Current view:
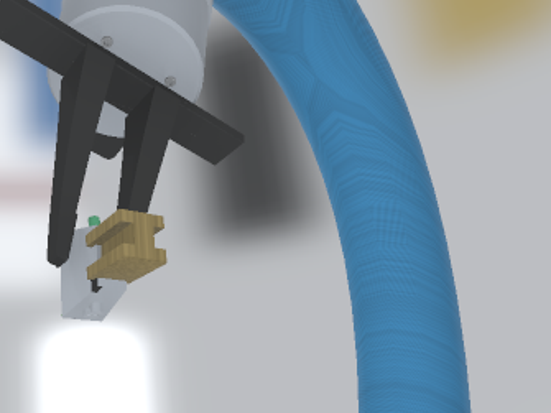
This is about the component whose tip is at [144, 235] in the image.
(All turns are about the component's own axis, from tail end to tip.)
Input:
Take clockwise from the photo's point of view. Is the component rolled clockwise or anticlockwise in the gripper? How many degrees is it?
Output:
anticlockwise, 16 degrees
